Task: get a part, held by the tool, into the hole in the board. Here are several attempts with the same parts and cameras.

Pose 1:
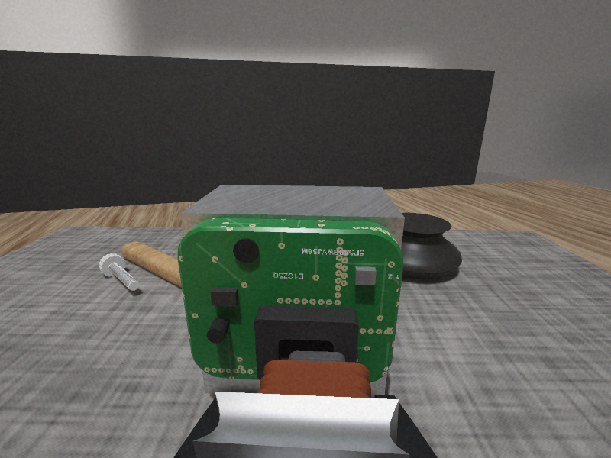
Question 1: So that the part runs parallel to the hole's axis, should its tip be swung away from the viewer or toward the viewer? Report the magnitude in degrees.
0.2° away
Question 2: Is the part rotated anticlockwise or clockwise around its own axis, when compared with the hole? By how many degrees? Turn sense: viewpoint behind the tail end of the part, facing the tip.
3.5° anticlockwise
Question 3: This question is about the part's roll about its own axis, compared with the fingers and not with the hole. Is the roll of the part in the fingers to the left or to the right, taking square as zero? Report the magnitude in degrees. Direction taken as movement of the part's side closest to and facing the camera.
3.3° left
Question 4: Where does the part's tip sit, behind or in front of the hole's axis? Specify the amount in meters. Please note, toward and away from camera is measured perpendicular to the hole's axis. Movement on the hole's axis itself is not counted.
0.0016 m behind
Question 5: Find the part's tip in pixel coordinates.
[317, 363]
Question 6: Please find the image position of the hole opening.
[305, 353]

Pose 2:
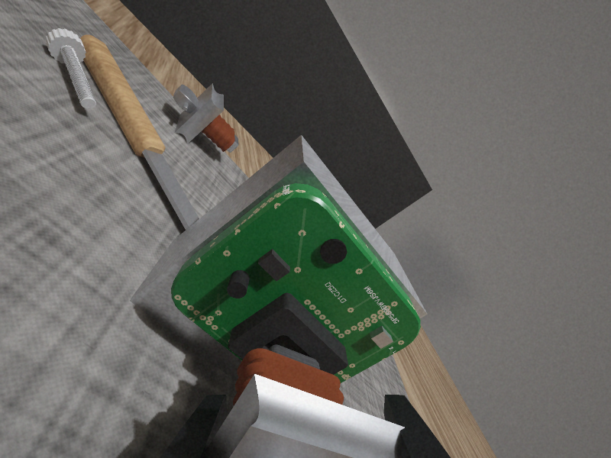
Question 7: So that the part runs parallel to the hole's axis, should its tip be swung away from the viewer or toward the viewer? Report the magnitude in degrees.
5.0° toward
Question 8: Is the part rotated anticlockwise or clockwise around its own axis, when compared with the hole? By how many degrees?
21.5° anticlockwise
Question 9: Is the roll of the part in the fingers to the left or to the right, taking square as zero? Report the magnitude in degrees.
29.7° right
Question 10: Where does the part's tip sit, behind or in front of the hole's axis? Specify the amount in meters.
0.0000 m
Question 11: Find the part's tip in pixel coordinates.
[289, 363]
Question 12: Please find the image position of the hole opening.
[289, 356]

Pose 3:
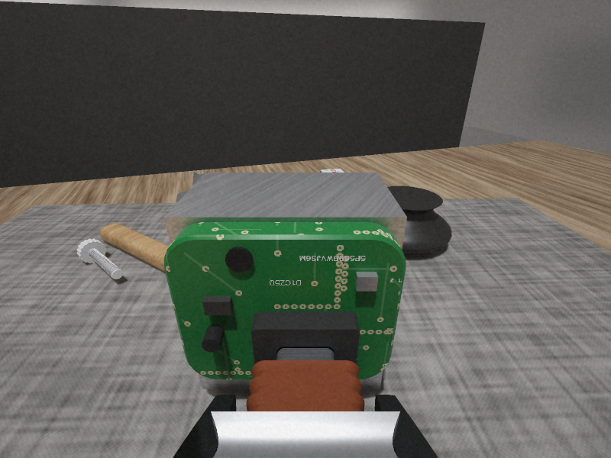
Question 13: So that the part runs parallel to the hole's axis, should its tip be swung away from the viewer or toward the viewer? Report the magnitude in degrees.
0.0°
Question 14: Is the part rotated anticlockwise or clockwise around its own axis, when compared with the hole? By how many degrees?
0.0°
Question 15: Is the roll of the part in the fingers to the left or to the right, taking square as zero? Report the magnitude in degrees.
0.0°
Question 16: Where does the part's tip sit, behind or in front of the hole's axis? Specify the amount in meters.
0.0000 m
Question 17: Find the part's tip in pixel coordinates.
[305, 359]
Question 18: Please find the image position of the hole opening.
[305, 358]

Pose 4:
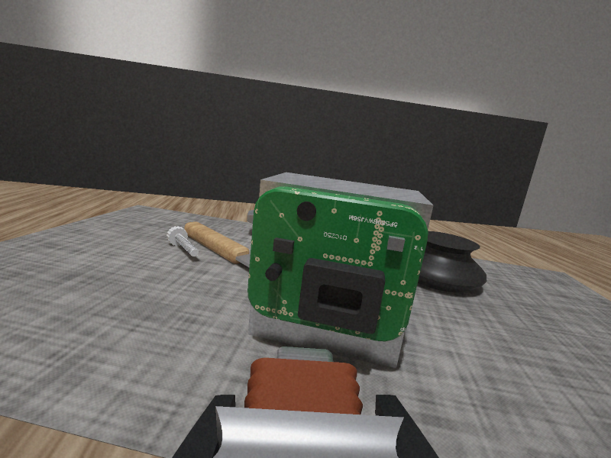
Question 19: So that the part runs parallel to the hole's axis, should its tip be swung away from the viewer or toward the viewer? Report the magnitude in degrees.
10.5° away
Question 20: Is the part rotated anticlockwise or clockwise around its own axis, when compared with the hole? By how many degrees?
0.3° anticlockwise
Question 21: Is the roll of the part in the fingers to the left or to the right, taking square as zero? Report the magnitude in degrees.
5.3° right
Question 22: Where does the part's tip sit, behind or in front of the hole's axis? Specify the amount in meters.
0.0058 m behind
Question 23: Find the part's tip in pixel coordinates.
[303, 359]
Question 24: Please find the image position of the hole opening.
[339, 299]

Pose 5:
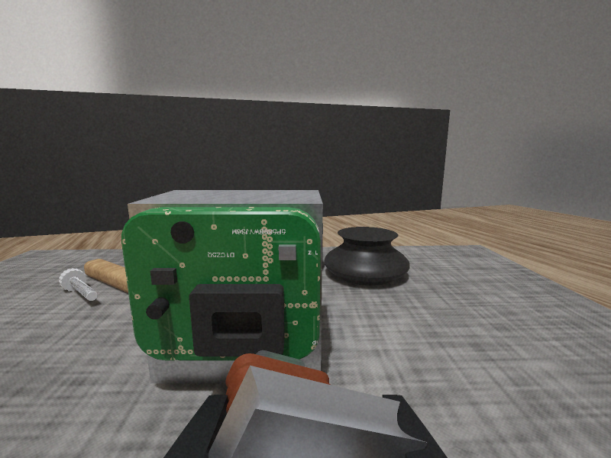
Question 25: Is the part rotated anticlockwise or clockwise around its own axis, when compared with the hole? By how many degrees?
25.5° clockwise
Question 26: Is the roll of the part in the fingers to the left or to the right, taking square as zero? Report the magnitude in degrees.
25.7° right
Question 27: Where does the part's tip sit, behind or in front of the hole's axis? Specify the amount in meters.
0.0020 m behind
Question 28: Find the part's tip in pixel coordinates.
[276, 368]
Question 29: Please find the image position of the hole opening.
[236, 325]

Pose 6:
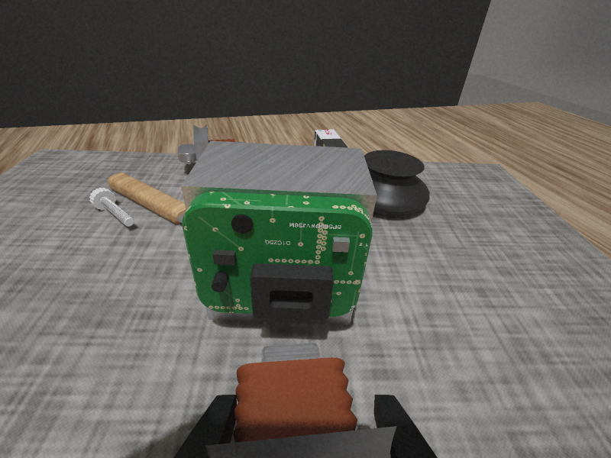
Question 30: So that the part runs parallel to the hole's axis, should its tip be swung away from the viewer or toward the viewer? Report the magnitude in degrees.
1.3° away
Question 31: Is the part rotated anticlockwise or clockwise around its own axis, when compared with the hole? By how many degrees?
1.2° clockwise
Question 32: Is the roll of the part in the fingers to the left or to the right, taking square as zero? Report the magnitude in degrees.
4.2° right
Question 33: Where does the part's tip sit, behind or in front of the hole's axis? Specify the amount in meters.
0.0112 m in front
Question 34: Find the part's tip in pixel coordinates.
[289, 353]
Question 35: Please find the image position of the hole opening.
[291, 299]

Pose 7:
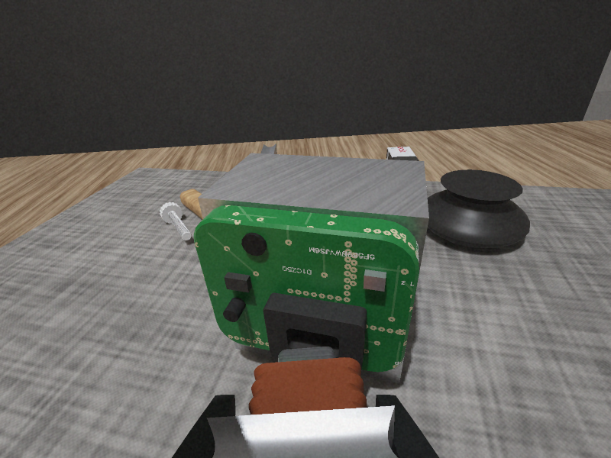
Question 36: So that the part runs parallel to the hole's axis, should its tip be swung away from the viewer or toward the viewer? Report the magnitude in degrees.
8.8° toward
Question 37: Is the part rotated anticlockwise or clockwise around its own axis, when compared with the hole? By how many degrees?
3.8° anticlockwise
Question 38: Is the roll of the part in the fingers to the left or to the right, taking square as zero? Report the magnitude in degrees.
5.9° left
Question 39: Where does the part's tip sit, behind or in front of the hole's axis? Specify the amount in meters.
0.0000 m
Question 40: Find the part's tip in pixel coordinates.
[307, 359]
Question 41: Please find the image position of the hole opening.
[312, 343]
